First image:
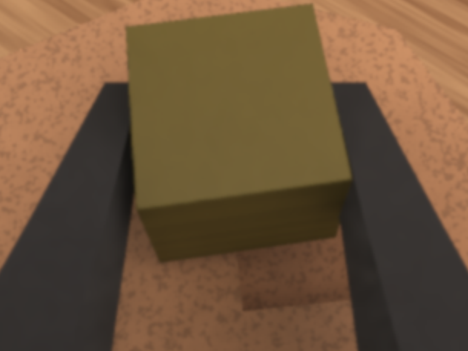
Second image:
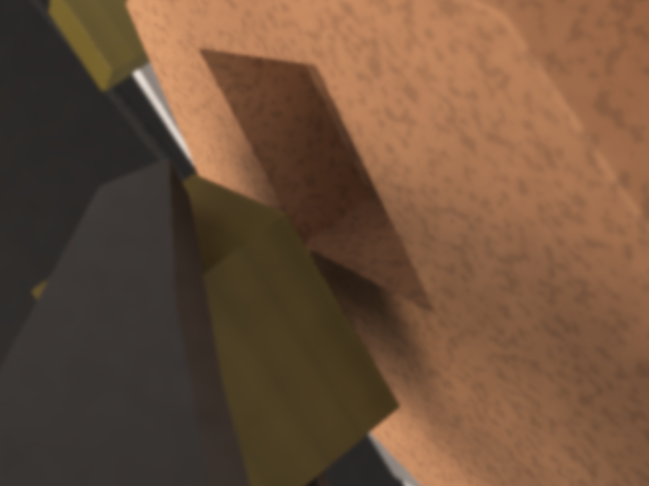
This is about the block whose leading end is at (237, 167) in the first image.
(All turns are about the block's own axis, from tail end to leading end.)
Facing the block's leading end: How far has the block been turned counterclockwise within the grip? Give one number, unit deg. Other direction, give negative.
-8
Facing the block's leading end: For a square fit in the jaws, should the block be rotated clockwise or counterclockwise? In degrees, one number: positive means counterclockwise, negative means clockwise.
8
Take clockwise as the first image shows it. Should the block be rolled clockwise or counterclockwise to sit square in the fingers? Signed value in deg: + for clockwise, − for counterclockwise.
8
